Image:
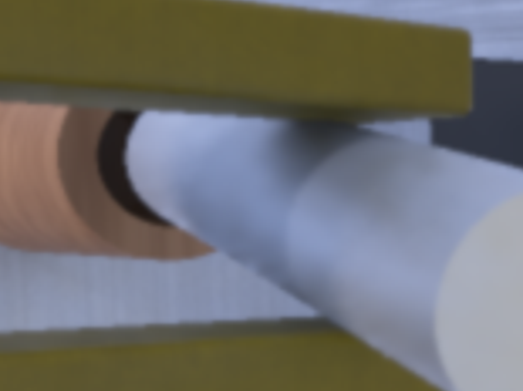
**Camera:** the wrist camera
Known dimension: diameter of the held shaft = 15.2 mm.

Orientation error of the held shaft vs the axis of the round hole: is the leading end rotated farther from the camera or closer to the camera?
farther
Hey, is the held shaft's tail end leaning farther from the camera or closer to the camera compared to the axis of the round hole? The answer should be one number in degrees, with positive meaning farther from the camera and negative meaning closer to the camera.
-8
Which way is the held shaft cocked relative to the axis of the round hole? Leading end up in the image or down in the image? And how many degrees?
8° up
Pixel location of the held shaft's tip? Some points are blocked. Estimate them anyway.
(206, 157)
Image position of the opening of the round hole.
(173, 158)
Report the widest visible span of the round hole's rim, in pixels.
148
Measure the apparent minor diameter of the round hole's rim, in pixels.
137
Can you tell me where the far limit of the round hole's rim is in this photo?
(243, 153)
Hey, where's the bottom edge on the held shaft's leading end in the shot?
(212, 226)
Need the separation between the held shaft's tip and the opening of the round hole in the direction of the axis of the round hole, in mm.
11.3
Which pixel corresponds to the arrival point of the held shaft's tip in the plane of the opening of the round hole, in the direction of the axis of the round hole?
(166, 160)
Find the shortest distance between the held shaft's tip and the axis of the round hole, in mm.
0.8
